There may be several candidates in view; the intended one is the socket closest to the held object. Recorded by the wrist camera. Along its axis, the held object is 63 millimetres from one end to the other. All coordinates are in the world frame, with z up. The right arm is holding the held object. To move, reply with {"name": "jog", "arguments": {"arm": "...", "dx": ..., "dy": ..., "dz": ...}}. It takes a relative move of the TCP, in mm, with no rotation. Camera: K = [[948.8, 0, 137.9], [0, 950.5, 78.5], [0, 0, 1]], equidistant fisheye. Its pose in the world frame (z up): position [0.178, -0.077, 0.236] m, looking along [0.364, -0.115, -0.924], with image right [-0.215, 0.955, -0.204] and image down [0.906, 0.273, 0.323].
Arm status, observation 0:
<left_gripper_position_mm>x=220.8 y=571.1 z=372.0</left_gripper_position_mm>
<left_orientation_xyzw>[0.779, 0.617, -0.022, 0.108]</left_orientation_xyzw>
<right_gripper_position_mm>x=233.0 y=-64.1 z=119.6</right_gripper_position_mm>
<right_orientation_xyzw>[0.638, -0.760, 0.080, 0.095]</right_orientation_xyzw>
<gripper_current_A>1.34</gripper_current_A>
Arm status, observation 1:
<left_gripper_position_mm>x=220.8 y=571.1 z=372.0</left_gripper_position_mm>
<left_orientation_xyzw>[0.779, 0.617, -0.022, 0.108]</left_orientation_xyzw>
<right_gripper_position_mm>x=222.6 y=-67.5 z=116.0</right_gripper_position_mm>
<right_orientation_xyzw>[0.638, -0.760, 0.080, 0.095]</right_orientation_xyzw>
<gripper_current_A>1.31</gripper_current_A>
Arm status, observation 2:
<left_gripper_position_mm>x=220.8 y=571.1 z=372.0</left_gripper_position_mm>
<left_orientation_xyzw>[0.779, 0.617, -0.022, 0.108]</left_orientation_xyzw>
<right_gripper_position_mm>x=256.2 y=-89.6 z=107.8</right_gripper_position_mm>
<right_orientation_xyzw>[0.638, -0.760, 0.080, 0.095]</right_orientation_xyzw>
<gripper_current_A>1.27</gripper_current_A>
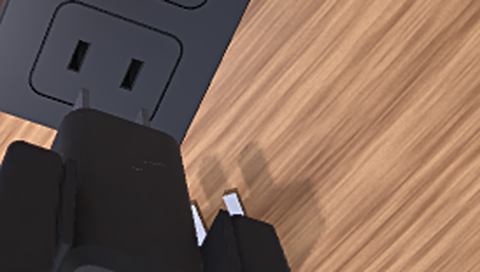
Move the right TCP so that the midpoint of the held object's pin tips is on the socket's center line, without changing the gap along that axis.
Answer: {"name": "jog", "arguments": {"arm": "right", "dx": 0.1, "dy": -0.1, "dz": 0.0}}
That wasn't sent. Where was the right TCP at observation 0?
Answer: x=233.0 y=-64.1 z=119.6
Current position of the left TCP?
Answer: x=220.8 y=571.1 z=372.0
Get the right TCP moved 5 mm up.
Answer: {"name": "jog", "arguments": {"arm": "right", "dx": 0.0, "dy": 0.0, "dz": 5.0}}
